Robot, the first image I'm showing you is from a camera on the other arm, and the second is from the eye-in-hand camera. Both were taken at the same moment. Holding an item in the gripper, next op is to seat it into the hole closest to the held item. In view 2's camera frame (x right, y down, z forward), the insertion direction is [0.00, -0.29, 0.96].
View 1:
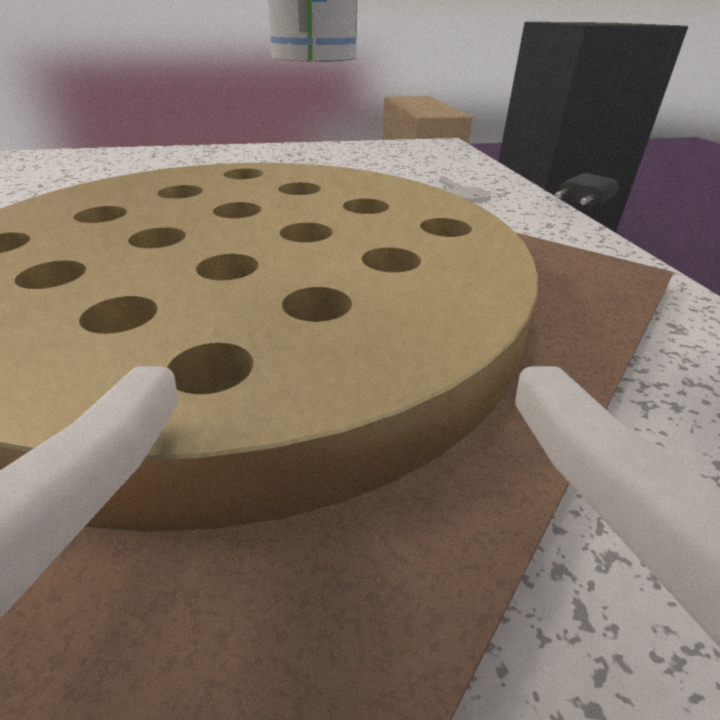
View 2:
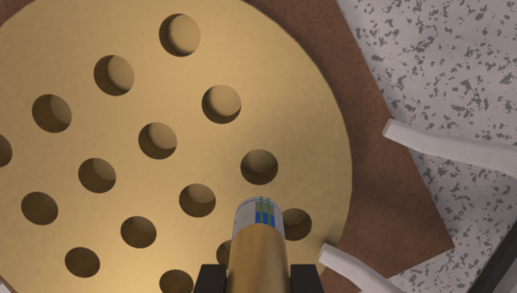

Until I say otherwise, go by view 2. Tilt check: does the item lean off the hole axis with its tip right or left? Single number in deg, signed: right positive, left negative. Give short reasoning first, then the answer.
Tip at [258, 217]
50 mm back along its center line: [258, 288]
If it were straight, that would be at [258, 288]
The difference has a component of 0.0 px right
At about 3.1 px/mm, that's 0.0 / 3.1 = 0.0 mm
Its back end leans asin(0.0 / 50) = 0° that way
=> 0

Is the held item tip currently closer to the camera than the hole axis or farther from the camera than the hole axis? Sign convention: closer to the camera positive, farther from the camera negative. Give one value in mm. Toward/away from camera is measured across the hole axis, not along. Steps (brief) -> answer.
View 2: tip at [258, 217], hole at [259, 167]
View 1: tip at [314, 58], hole at [317, 303]
Let g be the gap along the axis, d the offset away from view 2's camera, and s the offset to the right in view 2
s ≈ -0.5 mm
In view 2 it looks 22.1 mm out along the axis: 0.34 g + 0.94 d = 22.1
In view 1 it looks 60.6 mm out along the axis: 0.87 g - 0.16 d - 0.47 s = 60.6
Solving: g = 69.1 mm, d = -1.5 mm
=> +1.5
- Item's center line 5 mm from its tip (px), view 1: [313, 34]
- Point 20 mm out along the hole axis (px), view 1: [315, 246]
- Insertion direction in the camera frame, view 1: [-0.01, 0.81, 0.58]
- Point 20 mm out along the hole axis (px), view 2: [259, 179]
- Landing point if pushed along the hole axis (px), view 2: [258, 165]
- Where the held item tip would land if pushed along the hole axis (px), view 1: [320, 301]
